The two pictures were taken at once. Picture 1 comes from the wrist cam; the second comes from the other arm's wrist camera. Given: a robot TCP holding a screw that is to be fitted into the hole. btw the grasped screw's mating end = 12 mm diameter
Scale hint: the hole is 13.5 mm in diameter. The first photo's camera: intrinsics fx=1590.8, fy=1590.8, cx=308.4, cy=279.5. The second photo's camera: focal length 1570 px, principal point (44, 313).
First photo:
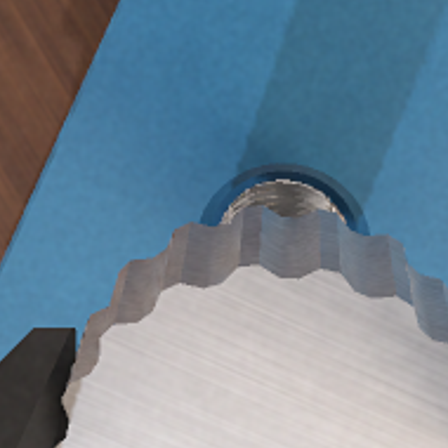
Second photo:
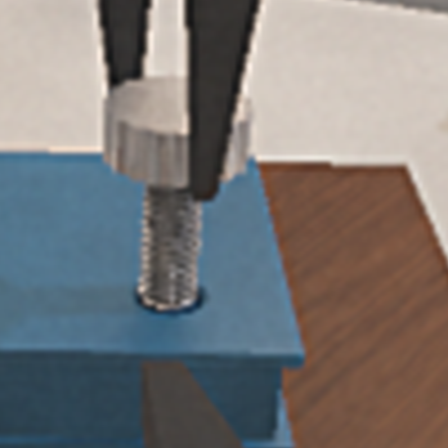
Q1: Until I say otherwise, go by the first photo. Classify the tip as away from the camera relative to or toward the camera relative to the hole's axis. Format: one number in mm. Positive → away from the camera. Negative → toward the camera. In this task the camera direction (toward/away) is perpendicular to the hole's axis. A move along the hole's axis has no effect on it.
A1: -0.7
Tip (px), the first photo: (282, 239)
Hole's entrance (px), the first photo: (283, 246)
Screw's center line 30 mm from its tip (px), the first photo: (278, 385)
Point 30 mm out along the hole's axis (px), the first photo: (277, 395)
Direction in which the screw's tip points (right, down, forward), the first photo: [-0.01, -0.37, 0.93]
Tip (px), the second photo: (167, 295)
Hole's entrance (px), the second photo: (170, 295)
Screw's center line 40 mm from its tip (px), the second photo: (177, 117)
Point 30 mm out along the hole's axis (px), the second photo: (178, 164)
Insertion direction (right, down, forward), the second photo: [-0.02, 0.86, 0.52]
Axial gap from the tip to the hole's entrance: 0.2 mm
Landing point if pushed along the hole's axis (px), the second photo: (167, 296)
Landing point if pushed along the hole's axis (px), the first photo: (282, 238)

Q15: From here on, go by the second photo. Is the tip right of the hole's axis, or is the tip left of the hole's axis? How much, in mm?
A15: Left, 0.6 mm
